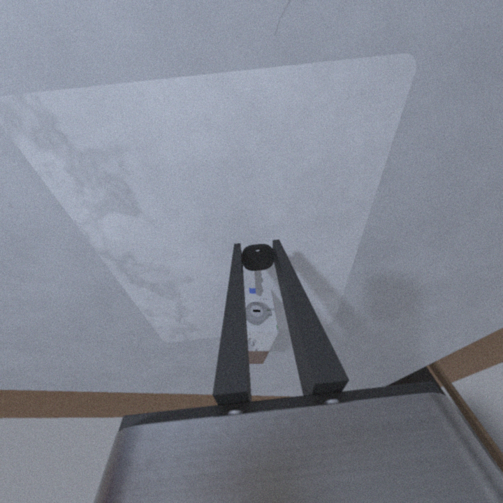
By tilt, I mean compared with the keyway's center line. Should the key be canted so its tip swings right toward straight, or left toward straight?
Left

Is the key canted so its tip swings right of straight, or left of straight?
Right

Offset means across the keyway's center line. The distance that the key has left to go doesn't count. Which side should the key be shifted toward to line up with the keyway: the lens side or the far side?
the far side

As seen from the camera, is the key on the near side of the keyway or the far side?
near

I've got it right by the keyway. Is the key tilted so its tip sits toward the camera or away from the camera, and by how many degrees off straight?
Tip away from the camera, 4°

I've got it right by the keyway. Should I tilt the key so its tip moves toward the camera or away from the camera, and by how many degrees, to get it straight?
Tip toward the camera, 4°

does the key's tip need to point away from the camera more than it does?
no

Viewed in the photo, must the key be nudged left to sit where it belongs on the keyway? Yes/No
No

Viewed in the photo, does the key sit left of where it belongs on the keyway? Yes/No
Yes

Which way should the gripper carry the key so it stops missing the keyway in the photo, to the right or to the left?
It should carry it to the right.
